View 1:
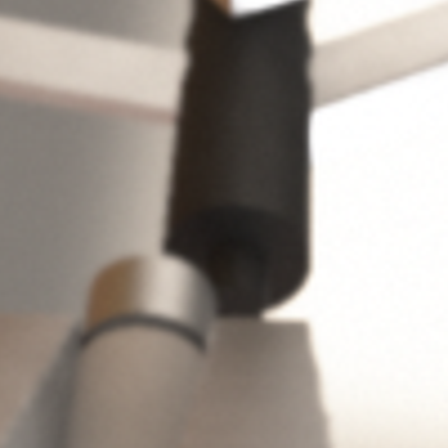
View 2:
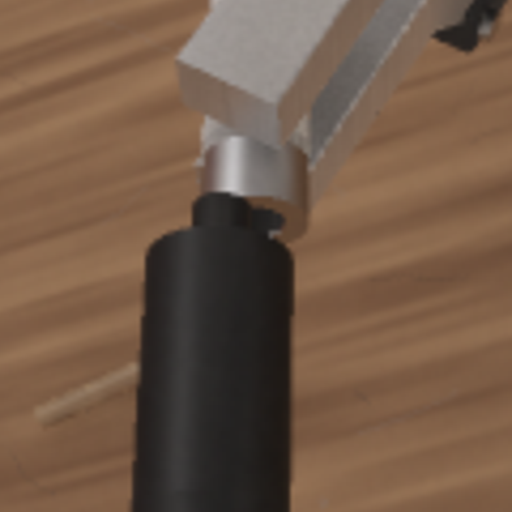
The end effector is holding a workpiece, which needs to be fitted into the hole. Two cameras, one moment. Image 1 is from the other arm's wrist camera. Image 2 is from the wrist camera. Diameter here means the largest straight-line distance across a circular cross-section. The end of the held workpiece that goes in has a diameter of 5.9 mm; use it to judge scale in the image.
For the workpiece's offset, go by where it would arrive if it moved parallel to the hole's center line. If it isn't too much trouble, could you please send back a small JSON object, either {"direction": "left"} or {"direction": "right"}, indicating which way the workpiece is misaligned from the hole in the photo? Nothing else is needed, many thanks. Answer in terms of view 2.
{"direction": "left"}
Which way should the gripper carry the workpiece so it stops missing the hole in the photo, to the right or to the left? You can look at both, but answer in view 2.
It should carry it to the right.
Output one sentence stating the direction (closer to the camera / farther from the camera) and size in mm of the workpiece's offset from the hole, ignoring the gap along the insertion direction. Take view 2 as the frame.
The workpiece is 7 mm closer to the camera.
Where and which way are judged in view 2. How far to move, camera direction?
7 mm away from the camera.
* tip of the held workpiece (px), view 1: [234, 308]
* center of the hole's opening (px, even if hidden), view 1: [151, 302]
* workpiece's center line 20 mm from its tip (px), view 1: [242, 169]
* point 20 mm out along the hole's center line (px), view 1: [167, 161]
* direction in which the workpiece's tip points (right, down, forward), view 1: [0.01, 0.50, -0.87]
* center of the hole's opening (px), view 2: [253, 222]
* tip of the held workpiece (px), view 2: [222, 205]
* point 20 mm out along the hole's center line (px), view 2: [249, 401]
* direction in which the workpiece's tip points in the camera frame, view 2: [0.00, -0.87, 0.49]
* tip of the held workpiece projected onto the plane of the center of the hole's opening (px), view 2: [222, 188]
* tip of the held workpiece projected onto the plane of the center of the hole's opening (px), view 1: [233, 323]
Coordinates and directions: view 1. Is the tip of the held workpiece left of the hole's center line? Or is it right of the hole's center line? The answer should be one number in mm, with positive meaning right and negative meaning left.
7
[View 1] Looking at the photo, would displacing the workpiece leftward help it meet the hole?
Yes
